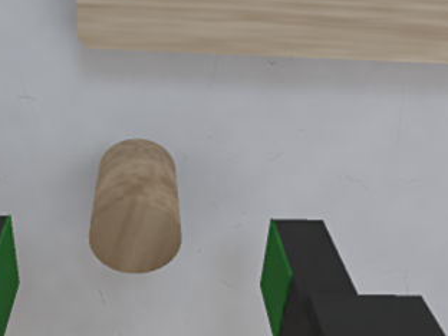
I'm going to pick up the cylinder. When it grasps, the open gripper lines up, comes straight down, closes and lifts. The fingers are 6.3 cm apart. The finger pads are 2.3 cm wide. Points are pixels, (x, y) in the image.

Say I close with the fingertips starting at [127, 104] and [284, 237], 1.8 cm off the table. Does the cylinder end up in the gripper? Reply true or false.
false
